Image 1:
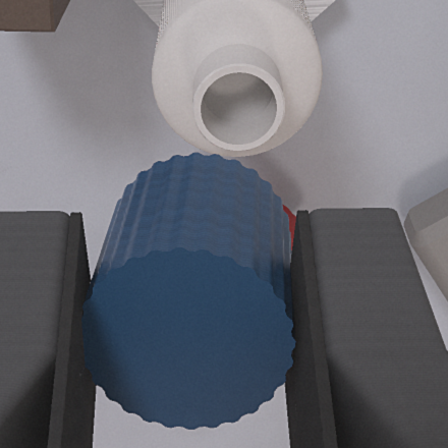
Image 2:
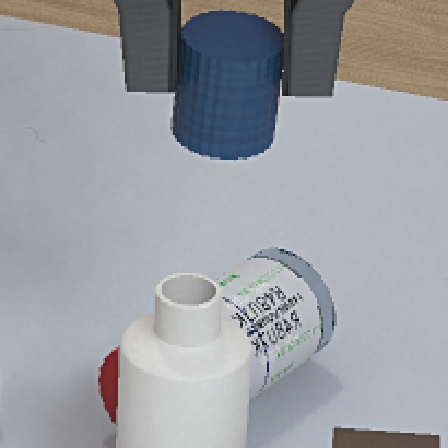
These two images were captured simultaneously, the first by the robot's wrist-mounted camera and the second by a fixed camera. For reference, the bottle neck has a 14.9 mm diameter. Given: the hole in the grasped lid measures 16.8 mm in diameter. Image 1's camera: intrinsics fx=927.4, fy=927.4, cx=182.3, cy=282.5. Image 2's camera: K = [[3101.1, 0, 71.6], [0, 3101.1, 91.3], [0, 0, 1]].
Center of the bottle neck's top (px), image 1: (238, 109)
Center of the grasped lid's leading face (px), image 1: (200, 236)
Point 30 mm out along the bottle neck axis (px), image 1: (243, 193)
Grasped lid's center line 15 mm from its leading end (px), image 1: (191, 298)
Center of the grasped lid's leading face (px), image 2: (222, 132)
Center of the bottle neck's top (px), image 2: (188, 290)
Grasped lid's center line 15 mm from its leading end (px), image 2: (229, 72)
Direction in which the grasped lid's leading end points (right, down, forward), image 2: [-0.07, 0.86, 0.51]
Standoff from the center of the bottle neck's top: 39.6 mm
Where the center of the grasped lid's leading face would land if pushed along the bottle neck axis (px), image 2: (214, 288)
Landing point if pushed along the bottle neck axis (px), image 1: (203, 116)

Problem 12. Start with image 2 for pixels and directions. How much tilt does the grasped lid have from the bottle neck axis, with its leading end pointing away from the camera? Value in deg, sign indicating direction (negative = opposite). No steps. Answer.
1.6

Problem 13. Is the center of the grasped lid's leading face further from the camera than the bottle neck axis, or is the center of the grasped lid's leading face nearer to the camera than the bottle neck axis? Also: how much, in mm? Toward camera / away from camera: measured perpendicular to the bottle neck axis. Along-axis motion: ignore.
1.1 mm further

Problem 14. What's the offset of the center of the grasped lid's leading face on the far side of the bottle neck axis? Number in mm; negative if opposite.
1.1

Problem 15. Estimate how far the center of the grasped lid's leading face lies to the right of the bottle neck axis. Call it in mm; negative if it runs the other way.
5.6

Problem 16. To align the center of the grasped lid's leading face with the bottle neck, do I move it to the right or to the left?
Left

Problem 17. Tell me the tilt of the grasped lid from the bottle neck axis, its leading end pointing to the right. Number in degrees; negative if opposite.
-2.9

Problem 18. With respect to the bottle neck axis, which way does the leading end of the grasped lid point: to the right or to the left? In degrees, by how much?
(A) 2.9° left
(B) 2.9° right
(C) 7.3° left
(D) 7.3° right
A

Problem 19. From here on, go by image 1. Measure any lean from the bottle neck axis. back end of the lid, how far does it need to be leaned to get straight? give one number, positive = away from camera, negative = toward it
+1.7°

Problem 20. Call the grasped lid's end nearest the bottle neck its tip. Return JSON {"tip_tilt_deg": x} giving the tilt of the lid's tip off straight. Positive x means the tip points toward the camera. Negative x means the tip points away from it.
{"tip_tilt_deg": -1.7}
